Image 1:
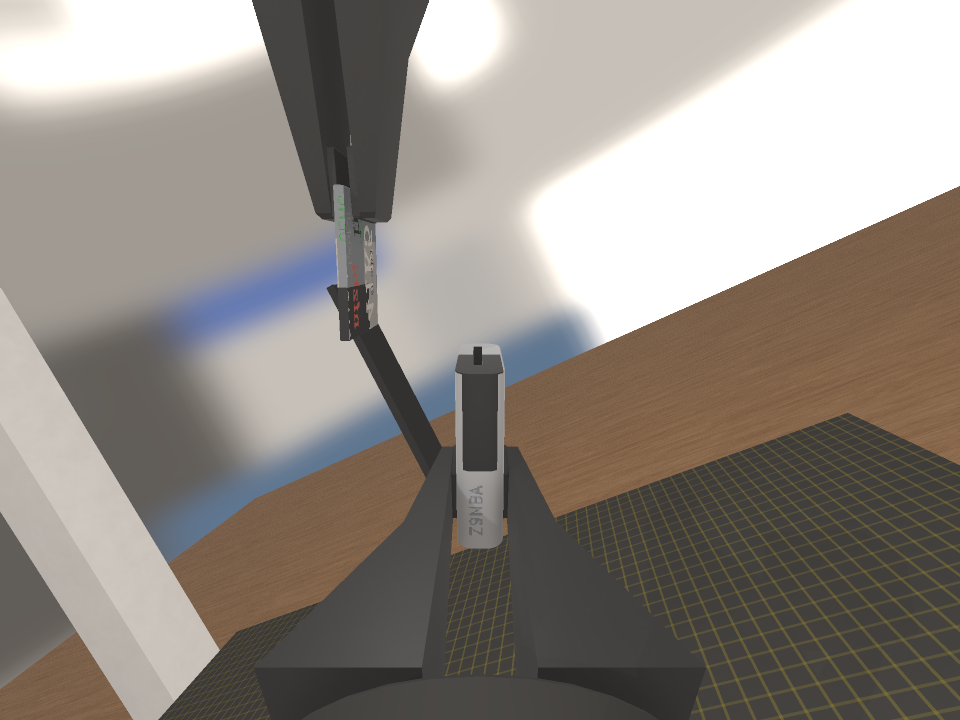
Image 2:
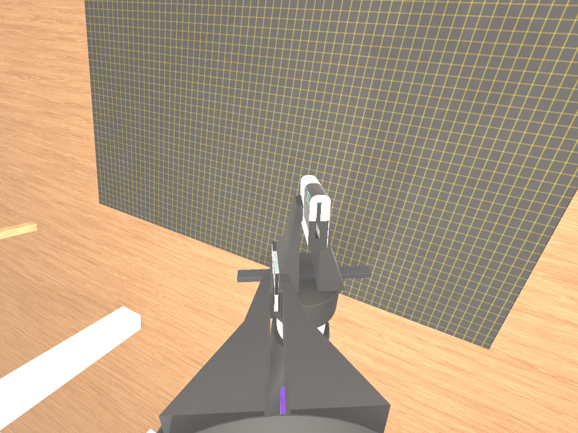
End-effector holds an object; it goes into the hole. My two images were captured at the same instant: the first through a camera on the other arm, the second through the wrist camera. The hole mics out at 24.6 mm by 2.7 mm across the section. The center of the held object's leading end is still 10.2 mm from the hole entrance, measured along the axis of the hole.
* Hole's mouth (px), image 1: (477, 354)
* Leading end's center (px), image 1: (361, 332)
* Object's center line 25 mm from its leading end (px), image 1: (357, 225)
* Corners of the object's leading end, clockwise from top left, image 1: (340, 341), (370, 324), (378, 324), (349, 341)
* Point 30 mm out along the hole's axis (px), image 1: (477, 249)
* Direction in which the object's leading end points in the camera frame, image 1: [-0.03, 0.97, 0.23]
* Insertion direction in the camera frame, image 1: [0.00, 0.97, 0.23]
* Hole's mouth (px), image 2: (318, 221)
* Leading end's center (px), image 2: (273, 258)
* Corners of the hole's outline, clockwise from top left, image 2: (317, 202), (321, 202), (319, 238), (315, 238)
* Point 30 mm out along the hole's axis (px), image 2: (328, 244)
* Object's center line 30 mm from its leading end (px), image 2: (276, 290)
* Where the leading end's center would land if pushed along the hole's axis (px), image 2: (273, 250)
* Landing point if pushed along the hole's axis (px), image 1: (363, 372)
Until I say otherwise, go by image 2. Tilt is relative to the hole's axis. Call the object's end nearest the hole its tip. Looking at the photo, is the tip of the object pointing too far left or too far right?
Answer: It's pointing too far left.
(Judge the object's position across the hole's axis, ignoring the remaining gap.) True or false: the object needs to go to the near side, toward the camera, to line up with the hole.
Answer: True
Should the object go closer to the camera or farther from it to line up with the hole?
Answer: Closer
